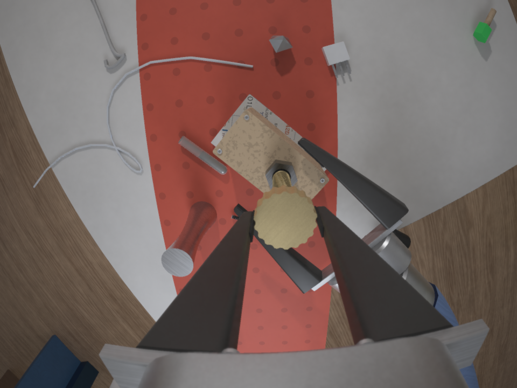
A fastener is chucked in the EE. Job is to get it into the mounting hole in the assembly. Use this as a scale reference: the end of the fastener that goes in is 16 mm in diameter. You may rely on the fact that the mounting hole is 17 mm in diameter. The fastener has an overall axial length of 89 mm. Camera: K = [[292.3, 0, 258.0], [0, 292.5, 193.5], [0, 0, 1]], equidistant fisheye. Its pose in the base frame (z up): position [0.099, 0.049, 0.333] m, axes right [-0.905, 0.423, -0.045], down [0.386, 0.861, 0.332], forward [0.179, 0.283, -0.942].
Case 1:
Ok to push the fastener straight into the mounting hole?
Yes. It's lined up and straight, so slide it straight in.
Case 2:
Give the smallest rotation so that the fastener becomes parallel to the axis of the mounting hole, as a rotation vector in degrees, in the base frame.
[0, 0, 0]
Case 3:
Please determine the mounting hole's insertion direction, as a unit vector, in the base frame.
[0.00, 0.00, -1.00]
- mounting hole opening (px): [281, 178]
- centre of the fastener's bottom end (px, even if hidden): [281, 179]
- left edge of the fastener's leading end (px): [273, 180]
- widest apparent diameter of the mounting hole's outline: 19 px
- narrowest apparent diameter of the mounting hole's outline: 18 px
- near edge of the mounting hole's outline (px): [280, 168]
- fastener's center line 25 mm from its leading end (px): [282, 188]
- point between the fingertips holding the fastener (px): [284, 212]
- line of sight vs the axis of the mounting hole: 16°
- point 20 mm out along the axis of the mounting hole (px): [282, 184]
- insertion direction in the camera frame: [0.04, -0.33, 0.94]
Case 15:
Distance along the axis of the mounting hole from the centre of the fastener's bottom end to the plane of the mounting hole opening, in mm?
Unclear from this far: probably 0 to 9 mm. A closer look would settle it.
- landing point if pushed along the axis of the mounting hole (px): [281, 178]
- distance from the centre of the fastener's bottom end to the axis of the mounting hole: 0.4 mm
